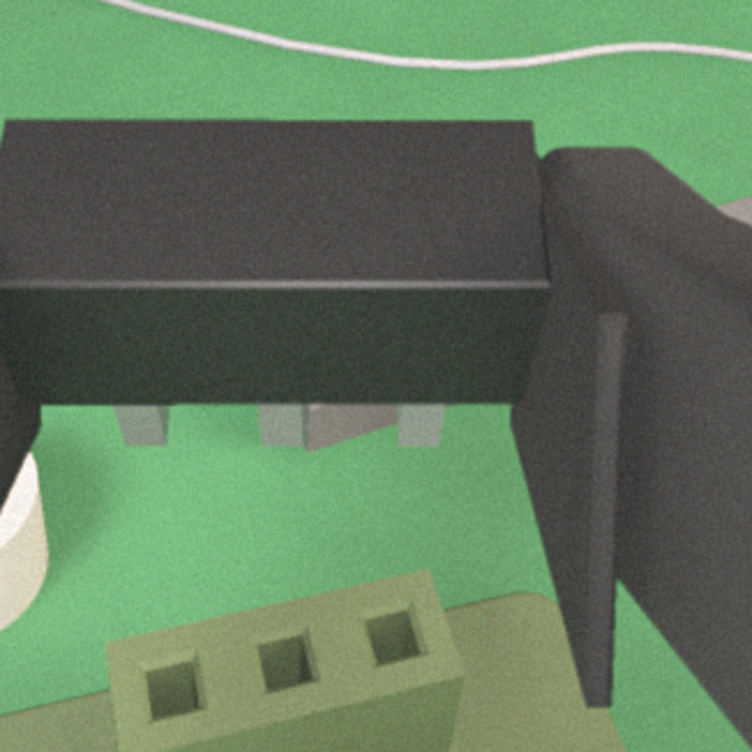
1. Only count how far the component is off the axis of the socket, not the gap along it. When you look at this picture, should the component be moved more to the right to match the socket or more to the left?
right
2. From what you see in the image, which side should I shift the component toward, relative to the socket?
The right
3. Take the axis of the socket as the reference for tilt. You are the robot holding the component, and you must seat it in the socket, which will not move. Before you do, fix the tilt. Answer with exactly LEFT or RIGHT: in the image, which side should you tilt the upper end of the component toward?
RIGHT
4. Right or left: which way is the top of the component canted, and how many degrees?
Left, 2 degrees
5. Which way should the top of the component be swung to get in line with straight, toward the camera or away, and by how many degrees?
Away from the camera, 14°
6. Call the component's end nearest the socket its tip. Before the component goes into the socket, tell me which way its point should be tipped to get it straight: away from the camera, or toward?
Toward
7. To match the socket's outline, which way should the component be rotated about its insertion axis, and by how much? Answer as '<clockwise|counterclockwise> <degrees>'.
counterclockwise 15
